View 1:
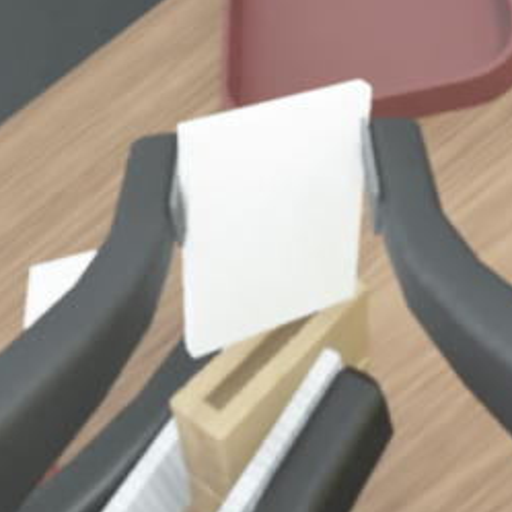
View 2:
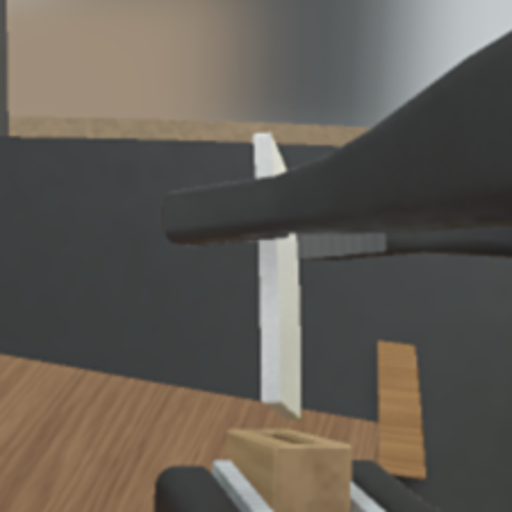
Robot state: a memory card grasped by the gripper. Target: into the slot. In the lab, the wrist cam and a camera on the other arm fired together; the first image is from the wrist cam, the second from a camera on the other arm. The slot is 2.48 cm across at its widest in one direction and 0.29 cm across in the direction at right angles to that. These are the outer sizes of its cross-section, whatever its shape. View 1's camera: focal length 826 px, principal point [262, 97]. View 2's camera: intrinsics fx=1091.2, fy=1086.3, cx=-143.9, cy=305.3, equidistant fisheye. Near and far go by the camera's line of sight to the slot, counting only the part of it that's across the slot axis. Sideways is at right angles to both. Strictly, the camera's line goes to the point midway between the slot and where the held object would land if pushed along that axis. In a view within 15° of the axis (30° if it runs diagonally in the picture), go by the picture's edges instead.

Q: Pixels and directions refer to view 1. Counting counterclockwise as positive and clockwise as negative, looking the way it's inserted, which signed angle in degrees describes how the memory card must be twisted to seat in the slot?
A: 20°

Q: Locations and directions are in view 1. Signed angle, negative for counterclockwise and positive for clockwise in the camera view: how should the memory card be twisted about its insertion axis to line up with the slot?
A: -20°

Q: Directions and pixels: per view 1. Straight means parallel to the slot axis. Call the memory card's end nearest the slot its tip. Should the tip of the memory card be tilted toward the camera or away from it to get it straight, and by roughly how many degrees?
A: Away from the camera, 5°

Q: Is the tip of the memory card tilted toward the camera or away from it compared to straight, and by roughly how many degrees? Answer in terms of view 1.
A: Toward the camera, 5°

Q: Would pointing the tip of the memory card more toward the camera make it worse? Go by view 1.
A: Yes

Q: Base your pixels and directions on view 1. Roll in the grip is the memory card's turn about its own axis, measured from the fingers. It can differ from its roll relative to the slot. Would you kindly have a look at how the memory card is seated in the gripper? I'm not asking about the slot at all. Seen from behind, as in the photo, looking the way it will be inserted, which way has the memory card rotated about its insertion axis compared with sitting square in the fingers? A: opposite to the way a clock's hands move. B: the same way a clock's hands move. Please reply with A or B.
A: A

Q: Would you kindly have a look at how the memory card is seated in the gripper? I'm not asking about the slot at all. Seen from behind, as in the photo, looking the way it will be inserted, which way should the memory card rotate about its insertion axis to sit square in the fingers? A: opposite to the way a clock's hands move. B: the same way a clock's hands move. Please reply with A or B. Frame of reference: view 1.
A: B

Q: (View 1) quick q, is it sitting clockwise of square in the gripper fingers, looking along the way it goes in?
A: no

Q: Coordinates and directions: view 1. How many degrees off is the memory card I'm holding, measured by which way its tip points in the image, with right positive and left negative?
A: -6°

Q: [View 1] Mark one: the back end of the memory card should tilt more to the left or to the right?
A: left
